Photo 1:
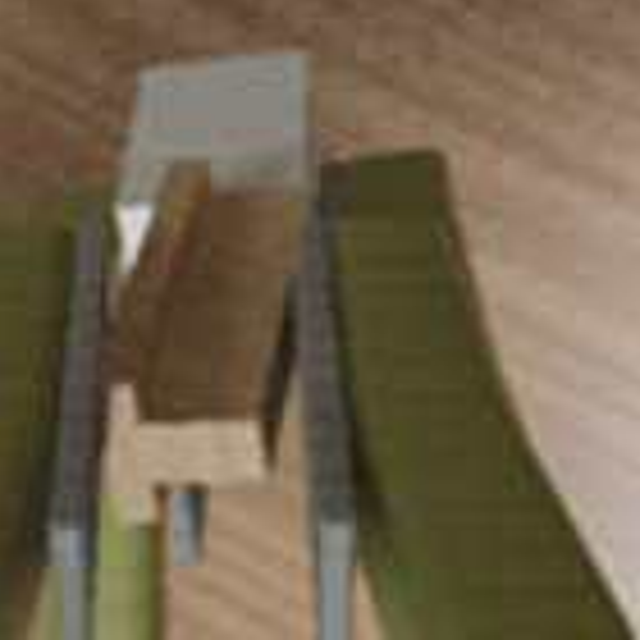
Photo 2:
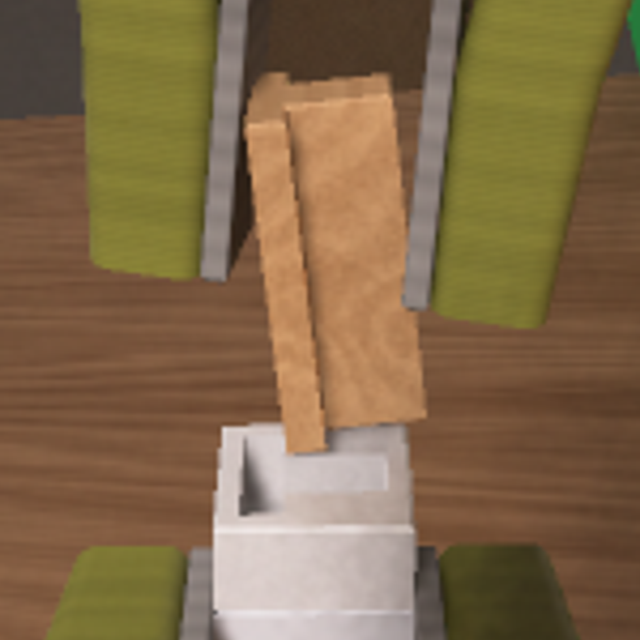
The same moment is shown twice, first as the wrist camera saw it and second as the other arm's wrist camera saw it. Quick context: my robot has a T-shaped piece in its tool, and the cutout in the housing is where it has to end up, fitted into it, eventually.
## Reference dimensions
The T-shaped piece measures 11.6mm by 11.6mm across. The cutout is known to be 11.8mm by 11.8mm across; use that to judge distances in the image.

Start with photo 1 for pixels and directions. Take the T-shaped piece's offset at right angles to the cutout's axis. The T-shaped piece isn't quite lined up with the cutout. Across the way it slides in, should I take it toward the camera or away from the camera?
away
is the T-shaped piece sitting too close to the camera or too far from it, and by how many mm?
too close to the camera, 7.4 mm
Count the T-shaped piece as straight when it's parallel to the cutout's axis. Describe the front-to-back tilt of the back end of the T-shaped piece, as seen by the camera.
Leaning away from the camera
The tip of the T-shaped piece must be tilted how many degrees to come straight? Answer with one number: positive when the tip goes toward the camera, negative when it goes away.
-1.6°
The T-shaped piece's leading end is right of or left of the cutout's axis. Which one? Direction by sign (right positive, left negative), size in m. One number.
0.0017
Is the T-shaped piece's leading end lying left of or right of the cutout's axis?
right
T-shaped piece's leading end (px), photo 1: (250, 214)
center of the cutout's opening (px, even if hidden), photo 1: (223, 278)
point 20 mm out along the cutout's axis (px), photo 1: (206, 436)
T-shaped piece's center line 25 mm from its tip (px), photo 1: (193, 414)
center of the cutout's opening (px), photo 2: (314, 473)
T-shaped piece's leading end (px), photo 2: (356, 412)
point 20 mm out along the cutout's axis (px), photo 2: (316, 246)
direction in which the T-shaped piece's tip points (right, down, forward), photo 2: [0.10, 0.96, 0.27]
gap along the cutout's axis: 0.0016 m
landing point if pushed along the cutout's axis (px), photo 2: (356, 429)
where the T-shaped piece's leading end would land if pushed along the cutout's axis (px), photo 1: (251, 204)
